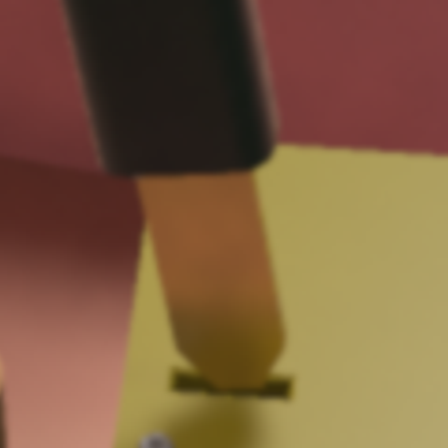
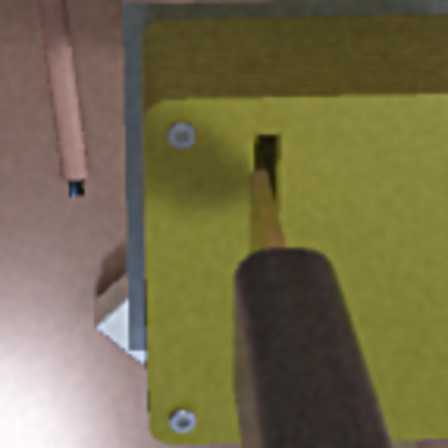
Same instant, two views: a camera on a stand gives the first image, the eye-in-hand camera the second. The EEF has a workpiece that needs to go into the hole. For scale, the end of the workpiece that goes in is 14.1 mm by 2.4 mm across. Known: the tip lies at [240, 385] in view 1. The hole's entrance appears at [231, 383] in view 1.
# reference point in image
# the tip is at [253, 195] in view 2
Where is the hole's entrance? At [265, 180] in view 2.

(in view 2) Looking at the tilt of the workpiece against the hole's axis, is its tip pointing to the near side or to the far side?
Far side

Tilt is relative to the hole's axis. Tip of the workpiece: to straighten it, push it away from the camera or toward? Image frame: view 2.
Toward

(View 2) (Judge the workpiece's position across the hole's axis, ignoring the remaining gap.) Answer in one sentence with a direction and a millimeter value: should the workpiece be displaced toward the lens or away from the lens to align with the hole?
It should be displaced 1.0 mm toward the lens.

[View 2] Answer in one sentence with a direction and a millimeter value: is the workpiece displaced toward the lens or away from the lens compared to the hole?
It is displaced 1.0 mm away from the lens.

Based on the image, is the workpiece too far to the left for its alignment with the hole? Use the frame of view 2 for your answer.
Yes

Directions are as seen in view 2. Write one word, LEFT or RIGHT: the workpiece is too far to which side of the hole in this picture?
LEFT
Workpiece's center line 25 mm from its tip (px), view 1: [211, 247]
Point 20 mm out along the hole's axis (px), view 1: [233, 274]
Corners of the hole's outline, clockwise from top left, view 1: [174, 369], [291, 378], [289, 397], [171, 389]
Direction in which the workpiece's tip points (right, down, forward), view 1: [0.15, 0.72, 0.68]
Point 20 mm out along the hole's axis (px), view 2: [279, 254]
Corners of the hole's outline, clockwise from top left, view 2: [255, 136], [277, 136], [275, 223], [253, 224]
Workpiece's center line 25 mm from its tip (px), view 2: [269, 266]
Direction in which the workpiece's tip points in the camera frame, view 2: [0.00, -0.25, 0.97]
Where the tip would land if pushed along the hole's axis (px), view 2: [252, 188]
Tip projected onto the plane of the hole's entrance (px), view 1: [240, 395]

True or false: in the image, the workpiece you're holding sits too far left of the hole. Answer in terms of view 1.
False

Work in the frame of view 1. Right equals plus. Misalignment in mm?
1.2 mm

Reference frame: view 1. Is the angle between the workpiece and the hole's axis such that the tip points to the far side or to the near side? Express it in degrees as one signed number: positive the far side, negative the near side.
0
